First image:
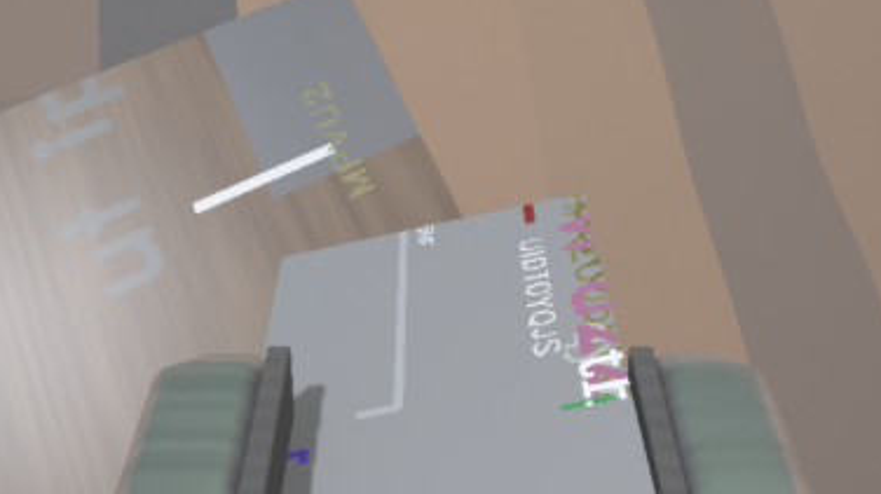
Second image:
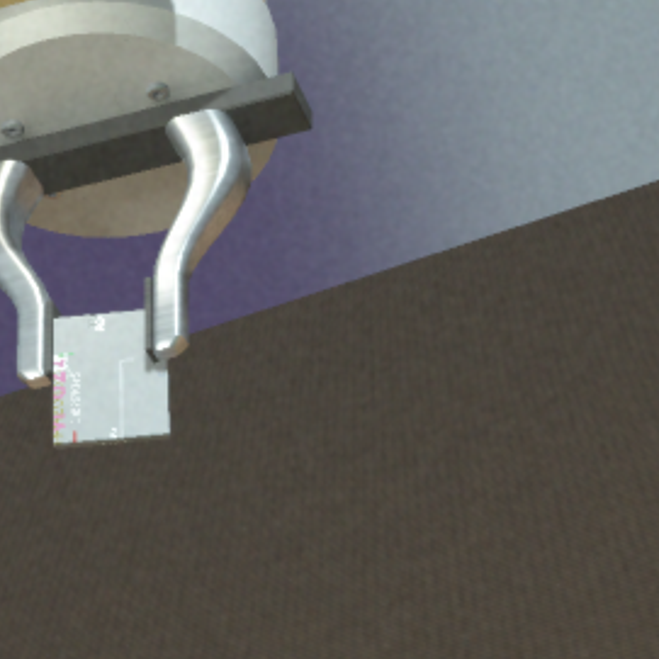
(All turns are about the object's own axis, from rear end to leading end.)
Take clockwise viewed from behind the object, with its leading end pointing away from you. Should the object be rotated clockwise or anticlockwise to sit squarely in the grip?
Clockwise
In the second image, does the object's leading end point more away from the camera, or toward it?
Toward
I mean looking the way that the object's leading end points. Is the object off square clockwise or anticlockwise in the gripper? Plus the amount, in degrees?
Anticlockwise, 13 degrees
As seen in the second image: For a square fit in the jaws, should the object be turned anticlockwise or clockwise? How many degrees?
Anticlockwise, 13 degrees
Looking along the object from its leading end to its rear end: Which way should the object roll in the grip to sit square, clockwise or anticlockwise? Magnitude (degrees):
Anticlockwise, 13 degrees
